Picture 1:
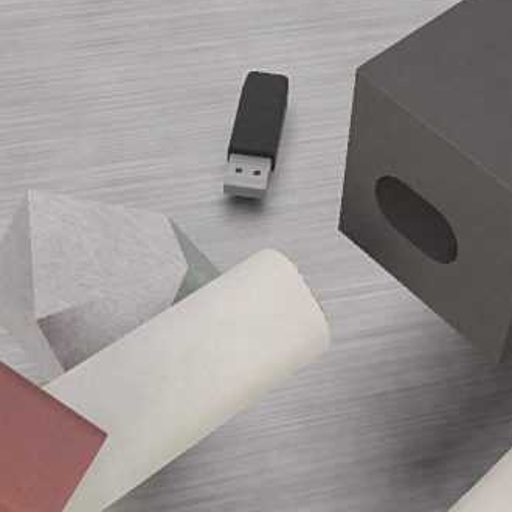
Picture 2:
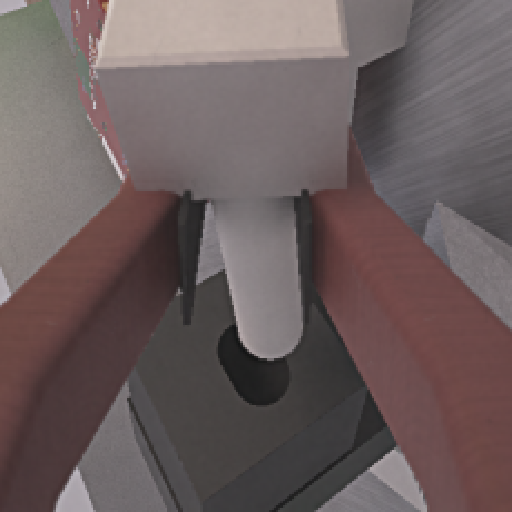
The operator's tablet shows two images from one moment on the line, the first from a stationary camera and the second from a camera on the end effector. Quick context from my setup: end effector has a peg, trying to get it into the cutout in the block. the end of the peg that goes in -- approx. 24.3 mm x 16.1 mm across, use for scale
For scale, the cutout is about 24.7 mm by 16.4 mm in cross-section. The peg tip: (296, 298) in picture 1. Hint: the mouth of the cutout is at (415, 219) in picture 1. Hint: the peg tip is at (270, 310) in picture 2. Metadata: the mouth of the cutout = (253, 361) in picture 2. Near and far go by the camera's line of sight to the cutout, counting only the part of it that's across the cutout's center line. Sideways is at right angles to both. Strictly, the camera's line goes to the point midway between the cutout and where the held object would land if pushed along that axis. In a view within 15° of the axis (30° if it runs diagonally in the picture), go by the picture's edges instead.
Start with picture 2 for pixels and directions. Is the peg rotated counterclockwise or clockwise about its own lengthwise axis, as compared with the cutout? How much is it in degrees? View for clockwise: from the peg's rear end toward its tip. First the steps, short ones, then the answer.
Across its tip, its midline runs from (244, 311) to (297, 309)
Matched to the cutout, that would run from (248, 326) to (292, 295)
So it's rolled about 33° clockwise
=> clockwise, 33 degrees
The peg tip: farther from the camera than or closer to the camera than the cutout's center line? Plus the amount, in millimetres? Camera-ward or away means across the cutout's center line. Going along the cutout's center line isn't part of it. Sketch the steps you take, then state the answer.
Picture 2: tip at (270, 310), cutout at (253, 361)
Picture 1: tip at (296, 298), cutout at (415, 219)
Let g be the gap along the axis, d the offset away from picture 2's camera, and s the offset to the right in picture 2
s ≈ 3.9 mm
In picture 2 it looks 11.7 mm out along the axis: 0.4 g + 0.92 d - 0.02 s = 11.7
In picture 1 it looks 29.3 mm out along the axis: 0.86 g + 0.09 d + 0.51 s = 29.3
Solving: g = 31.9 mm, d = -1.1 mm
=> closer, 1.1 mm
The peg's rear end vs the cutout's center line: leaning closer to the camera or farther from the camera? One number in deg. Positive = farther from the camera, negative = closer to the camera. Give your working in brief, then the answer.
Tip at (270, 310)
50 mm back along its center line: (256, 205)
If it were straight, that would be at (278, 194)
The difference has a component of 12.1 px closer to the camera
At about 4.1 px/mm, that's 12.1 / 4.1 = 3.0 mm
Its rear end leans asin(3.0 / 50) = 3° that way, so its tip points farther from the camera
=> -3
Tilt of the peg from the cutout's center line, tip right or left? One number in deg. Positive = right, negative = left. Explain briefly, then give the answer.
Tip at (270, 310)
50 mm back along its center line: (256, 205)
If it were straight, that would be at (278, 194)
The difference has a component of 21.0 px left
At about 4.75 px/mm, that's 21.0 / 4.75 = 4.4 mm
Its rear end leans asin(4.4 / 50) = 5° that way, so its tip points right
=> 5
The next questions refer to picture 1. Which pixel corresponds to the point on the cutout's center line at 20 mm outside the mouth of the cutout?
(349, 269)
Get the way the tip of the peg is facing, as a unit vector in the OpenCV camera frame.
[0.69, -0.41, 0.60]
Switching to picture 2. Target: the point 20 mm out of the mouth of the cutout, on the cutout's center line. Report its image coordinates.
(254, 327)
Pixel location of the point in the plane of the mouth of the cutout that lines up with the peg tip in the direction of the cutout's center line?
(267, 366)
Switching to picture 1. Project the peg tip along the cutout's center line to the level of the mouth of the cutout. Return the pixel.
(403, 218)
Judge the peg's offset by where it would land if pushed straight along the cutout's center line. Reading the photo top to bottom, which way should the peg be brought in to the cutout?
Toward the bottom
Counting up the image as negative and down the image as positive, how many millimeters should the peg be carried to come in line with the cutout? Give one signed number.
+1.8 mm
